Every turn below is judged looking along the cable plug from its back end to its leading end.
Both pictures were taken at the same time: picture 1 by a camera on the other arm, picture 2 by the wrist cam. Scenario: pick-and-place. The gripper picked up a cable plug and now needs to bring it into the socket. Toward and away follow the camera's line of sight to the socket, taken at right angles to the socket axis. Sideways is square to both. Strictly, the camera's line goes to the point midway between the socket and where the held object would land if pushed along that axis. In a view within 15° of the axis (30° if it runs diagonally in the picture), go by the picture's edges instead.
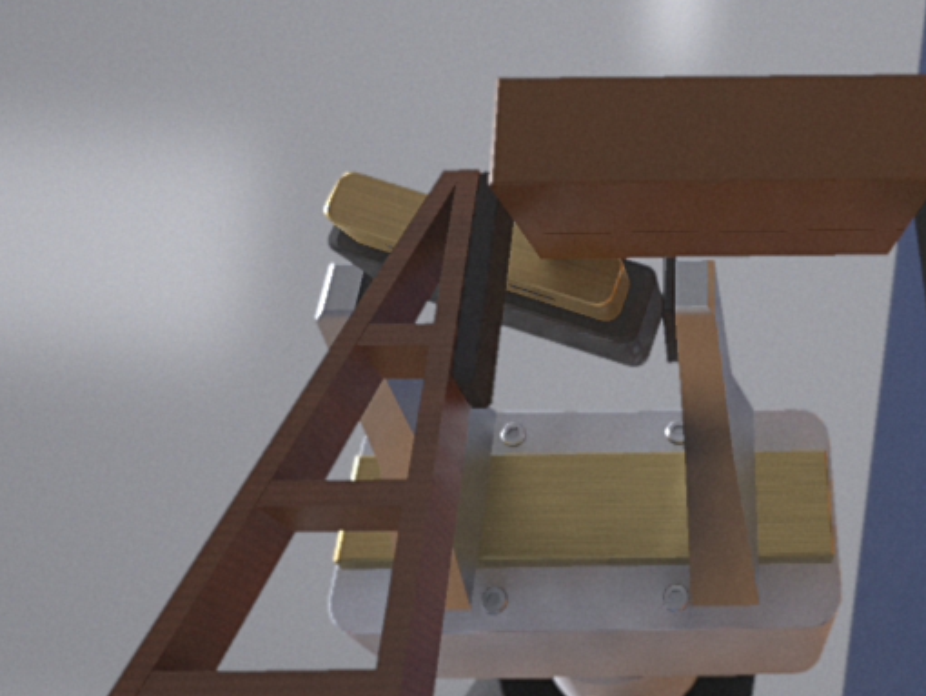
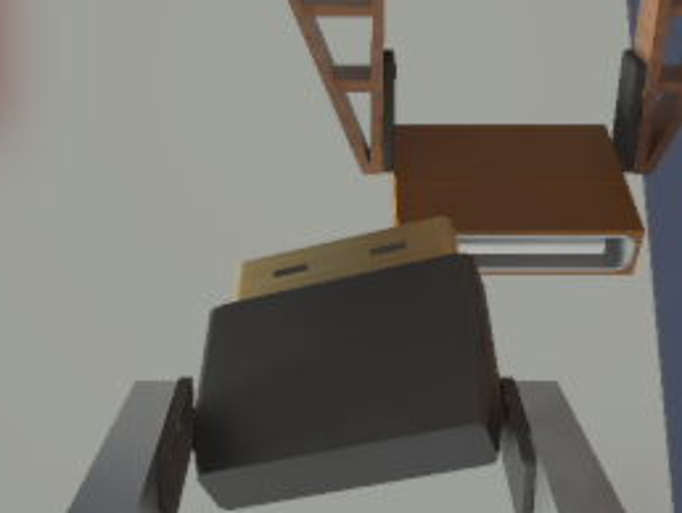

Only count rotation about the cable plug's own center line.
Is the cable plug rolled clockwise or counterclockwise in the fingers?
counterclockwise
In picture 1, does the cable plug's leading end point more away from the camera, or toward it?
toward
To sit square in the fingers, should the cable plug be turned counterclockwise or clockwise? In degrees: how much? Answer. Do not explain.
clockwise, 18 degrees
